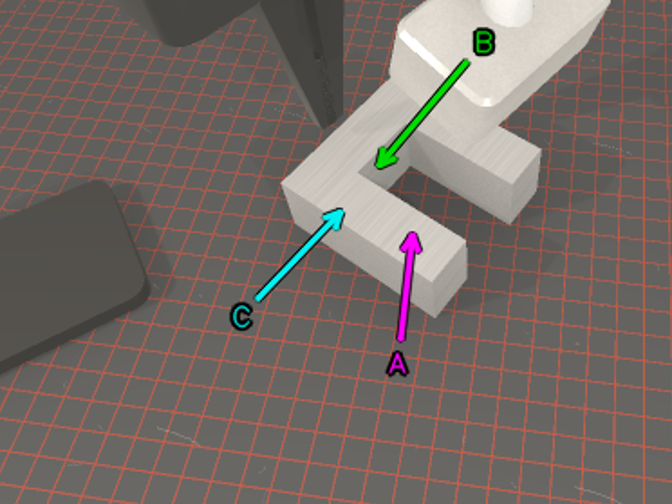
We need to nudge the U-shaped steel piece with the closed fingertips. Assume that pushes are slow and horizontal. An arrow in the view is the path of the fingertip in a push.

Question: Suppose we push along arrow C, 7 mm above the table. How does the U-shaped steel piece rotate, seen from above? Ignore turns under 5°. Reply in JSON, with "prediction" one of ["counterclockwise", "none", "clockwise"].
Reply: {"prediction": "clockwise"}
